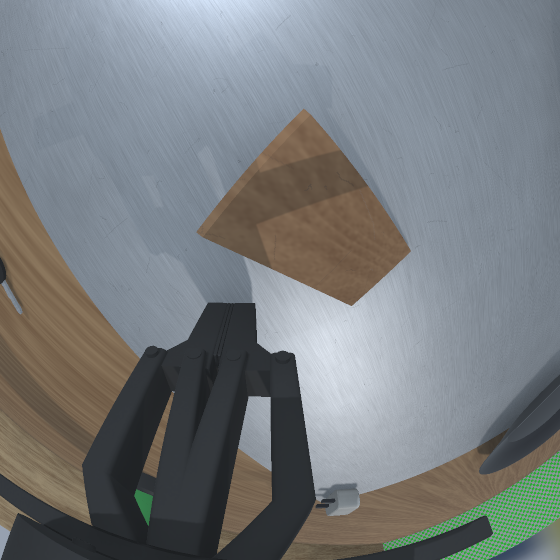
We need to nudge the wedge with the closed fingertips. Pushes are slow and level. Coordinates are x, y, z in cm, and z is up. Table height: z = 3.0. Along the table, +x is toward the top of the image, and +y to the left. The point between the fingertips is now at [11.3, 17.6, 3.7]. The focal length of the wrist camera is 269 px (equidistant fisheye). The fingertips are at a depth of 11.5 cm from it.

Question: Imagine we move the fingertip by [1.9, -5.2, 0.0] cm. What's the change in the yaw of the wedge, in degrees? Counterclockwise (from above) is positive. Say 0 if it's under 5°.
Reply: 29

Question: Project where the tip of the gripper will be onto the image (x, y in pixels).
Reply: [356, 276]

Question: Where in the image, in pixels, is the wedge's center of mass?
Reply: [312, 215]

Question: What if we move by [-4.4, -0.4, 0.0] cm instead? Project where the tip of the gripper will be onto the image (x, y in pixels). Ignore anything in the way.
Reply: [248, 382]
